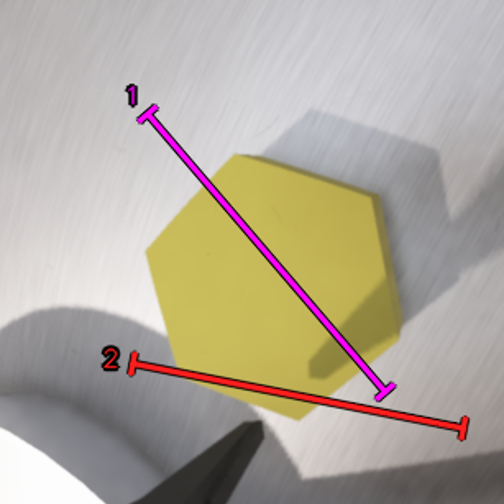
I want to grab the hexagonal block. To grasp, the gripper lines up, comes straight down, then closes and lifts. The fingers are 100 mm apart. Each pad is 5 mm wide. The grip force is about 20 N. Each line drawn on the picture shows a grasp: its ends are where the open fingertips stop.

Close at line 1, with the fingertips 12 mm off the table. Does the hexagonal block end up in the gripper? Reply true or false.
true
